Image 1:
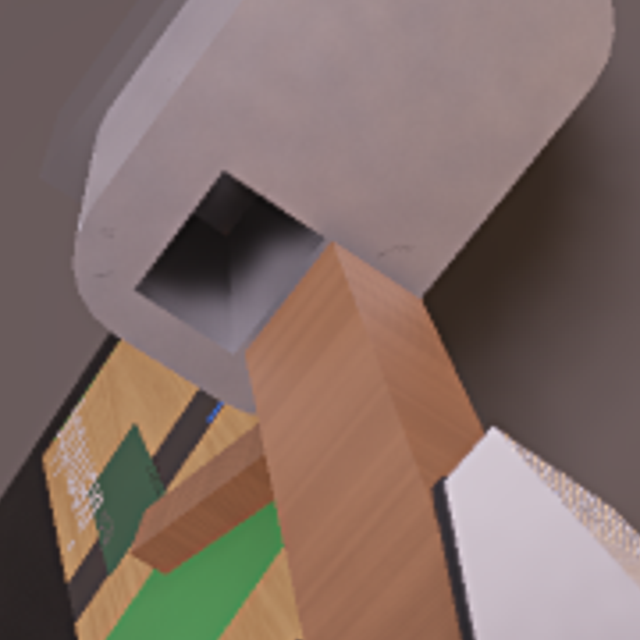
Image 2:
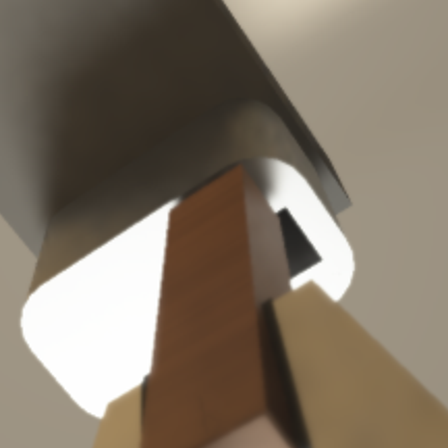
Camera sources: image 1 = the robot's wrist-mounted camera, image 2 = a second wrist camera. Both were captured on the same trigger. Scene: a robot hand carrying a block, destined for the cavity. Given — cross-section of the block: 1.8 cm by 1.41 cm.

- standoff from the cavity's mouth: 2 mm
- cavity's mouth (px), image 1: [228, 264]
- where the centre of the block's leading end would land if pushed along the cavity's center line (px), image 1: [331, 317]
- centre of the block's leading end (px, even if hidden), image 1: [332, 324]
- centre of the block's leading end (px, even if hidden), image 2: [223, 212]
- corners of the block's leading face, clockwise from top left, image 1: [332, 244], [415, 299], [333, 400], [250, 349]
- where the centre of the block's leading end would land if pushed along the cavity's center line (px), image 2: [223, 208]
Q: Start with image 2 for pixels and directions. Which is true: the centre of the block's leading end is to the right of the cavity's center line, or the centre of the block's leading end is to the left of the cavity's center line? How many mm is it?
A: 7 mm left
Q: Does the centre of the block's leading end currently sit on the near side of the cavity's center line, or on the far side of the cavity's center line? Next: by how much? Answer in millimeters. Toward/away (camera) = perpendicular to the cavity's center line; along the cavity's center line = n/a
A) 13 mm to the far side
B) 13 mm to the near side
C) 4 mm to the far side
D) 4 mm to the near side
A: B
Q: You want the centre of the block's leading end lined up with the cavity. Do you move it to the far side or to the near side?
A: far side
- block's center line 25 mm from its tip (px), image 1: [364, 420]
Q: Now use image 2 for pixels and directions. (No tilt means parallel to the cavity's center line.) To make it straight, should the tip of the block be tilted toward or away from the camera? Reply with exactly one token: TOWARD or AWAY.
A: TOWARD
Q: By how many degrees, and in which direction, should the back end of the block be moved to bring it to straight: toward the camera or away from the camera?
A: 2°, away from the camera
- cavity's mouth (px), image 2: [266, 256]
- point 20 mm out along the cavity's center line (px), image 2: [277, 301]
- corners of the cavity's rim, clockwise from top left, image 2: [209, 253], [285, 206], [323, 260], [248, 305]
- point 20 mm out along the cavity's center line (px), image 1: [232, 331]
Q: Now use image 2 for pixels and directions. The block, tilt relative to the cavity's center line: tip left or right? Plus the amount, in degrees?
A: 2 degrees right
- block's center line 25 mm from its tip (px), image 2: [225, 261]
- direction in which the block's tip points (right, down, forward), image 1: [-0.10, -0.42, 0.90]
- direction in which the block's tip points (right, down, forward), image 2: [0.08, -0.35, 0.93]
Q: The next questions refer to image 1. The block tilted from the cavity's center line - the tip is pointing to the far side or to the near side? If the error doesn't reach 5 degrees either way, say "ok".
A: ok
